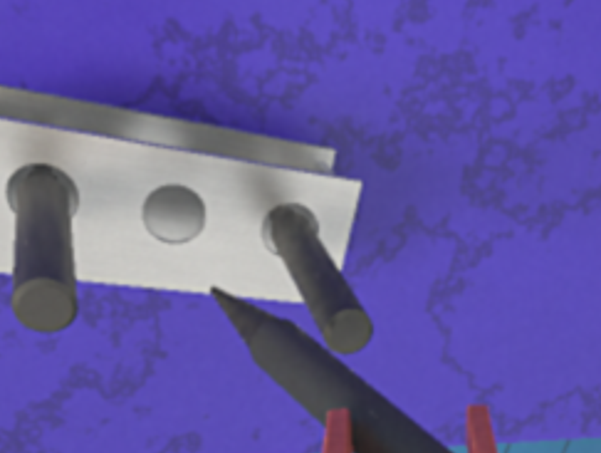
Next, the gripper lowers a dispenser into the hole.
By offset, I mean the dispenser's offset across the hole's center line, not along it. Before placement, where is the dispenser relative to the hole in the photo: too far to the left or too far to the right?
It's too far to the right.
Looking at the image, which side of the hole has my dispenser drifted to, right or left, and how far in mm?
Right, 2.8 mm
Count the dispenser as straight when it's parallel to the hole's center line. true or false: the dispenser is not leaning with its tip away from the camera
true
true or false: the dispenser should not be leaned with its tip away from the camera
false
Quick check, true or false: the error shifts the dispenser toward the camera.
False
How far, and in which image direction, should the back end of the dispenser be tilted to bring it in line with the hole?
17° to the left
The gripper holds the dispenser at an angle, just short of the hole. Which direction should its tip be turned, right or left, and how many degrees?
Right, 17 degrees
